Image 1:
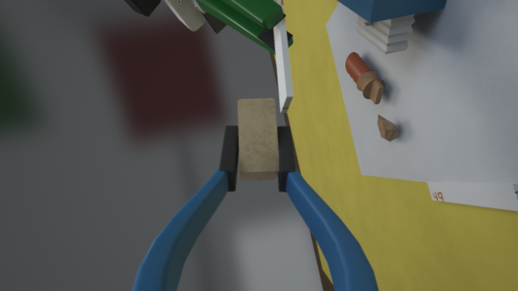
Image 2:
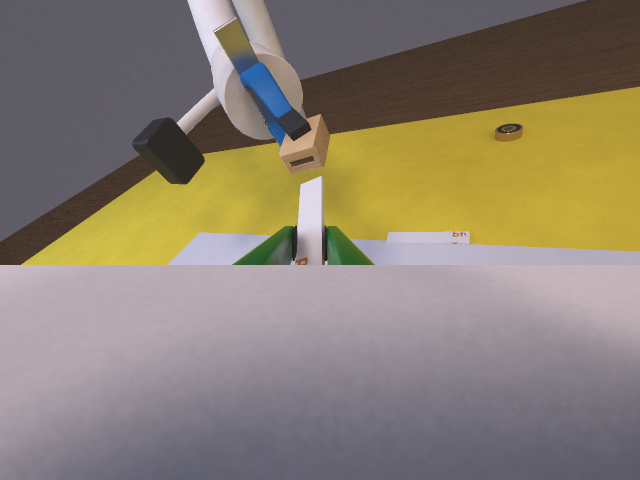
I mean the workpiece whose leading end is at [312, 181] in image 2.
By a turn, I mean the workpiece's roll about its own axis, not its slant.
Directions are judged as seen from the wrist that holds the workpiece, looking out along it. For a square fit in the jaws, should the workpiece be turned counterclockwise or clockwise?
Clockwise
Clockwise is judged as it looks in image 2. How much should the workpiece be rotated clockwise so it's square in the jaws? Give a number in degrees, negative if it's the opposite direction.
27.3
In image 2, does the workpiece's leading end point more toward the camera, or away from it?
Away
